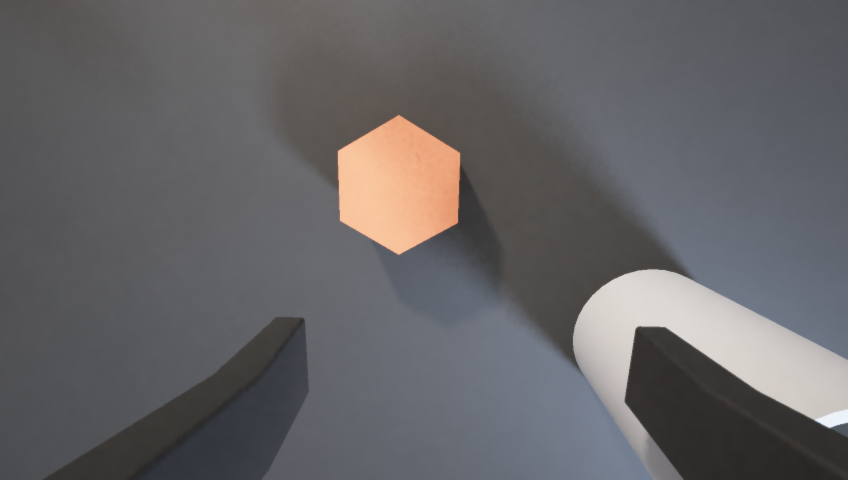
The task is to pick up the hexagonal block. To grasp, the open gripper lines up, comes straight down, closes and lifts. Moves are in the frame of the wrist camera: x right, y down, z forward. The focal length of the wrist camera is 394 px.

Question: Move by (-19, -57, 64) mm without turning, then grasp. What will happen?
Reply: It's held firmly, and lifts cleanly.

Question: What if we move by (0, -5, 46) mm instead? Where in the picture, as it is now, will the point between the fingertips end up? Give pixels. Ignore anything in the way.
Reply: (453, 309)

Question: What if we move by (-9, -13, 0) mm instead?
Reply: (431, 311)

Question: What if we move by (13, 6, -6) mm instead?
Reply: (524, 393)
